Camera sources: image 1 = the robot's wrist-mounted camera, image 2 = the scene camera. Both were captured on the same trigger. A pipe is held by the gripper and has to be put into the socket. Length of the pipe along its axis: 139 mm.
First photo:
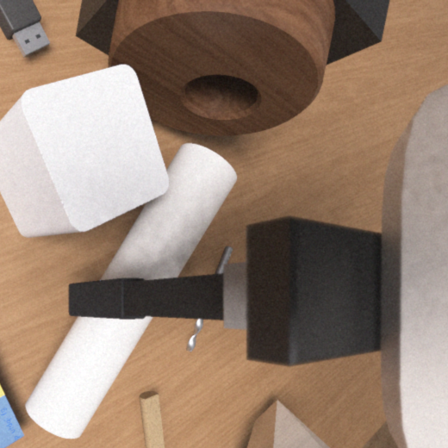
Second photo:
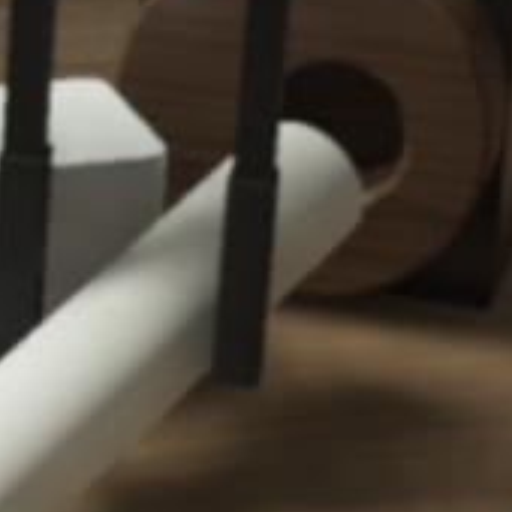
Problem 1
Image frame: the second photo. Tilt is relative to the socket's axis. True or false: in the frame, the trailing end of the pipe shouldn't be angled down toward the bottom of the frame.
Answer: True
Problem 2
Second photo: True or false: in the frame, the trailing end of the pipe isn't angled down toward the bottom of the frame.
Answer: False
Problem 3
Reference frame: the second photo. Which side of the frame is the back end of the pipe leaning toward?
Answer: Left
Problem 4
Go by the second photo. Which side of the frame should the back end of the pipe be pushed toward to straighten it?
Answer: Right
